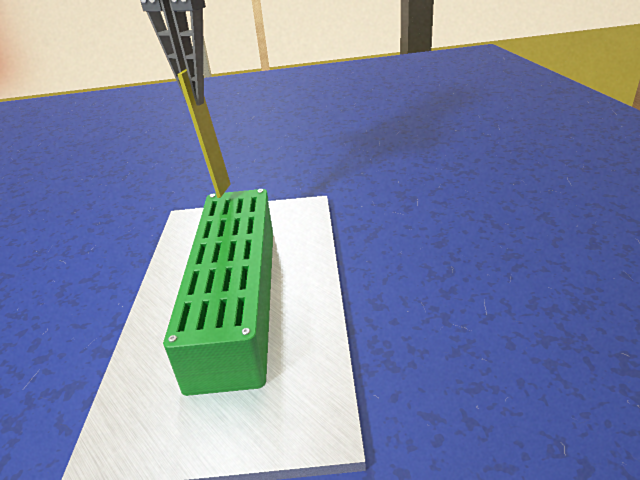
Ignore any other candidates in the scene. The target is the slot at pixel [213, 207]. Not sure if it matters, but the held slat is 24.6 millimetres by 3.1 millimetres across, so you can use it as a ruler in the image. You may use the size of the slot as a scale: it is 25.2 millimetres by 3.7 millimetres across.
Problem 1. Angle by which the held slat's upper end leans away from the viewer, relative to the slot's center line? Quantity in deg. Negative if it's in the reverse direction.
+4
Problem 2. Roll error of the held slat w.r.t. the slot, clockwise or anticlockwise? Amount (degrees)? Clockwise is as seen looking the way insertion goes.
clockwise, 14 degrees
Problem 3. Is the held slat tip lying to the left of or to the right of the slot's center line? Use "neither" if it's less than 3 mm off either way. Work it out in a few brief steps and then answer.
Tip at (224, 191), slot at (213, 207)
Gap along the axis ≈ 7.5 mm
Pushed straight in, it lands at (226, 198)
Its miss has a component of 14.6 px to the right
Scale that way ≈ 1.22 px/mm
Offset = 14.6 / 1.22 = 12.0 mm
Answer: right
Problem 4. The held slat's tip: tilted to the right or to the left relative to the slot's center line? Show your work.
Tip at (224, 191)
50 mm back along its center line: (206, 134)
If it were straight, that would be at (212, 134)
The difference has a component of 5.3 px to the left
At about 1.3 px/mm, that's 5.3 / 1.3 = 4.1 mm
Its upper end leans asin(4.1 / 50) = 5° that way, so its tip points to the right
Answer: right
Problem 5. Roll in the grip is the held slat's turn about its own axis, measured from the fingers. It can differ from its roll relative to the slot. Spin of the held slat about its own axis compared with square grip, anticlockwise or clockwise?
anticlockwise
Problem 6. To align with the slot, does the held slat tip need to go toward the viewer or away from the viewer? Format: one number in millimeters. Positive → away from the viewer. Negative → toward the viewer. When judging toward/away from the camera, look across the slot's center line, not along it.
-11.0
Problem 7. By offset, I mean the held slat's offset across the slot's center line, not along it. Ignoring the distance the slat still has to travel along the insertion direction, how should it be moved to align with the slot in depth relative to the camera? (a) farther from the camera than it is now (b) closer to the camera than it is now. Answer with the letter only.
b
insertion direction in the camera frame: [0.08, 0.83, 0.55]
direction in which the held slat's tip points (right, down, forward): [0.17, 0.84, 0.52]
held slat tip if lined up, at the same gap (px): (211, 199)
